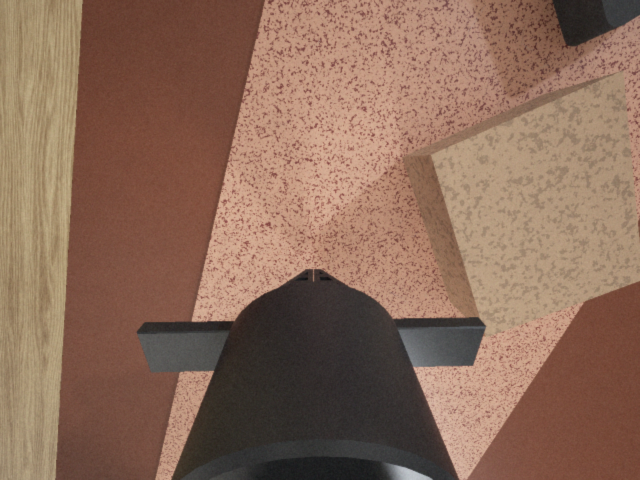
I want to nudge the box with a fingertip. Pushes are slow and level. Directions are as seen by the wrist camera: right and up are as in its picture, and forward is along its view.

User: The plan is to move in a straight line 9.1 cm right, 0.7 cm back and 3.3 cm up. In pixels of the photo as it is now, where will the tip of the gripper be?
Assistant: (489, 218)

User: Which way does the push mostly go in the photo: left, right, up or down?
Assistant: right

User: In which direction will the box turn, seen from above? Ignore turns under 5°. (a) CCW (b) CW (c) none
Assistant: c

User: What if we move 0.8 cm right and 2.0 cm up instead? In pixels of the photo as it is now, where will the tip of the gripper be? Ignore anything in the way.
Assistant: (328, 242)

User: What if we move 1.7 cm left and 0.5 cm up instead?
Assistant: (282, 270)

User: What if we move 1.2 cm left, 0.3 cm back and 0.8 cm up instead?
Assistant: (290, 265)
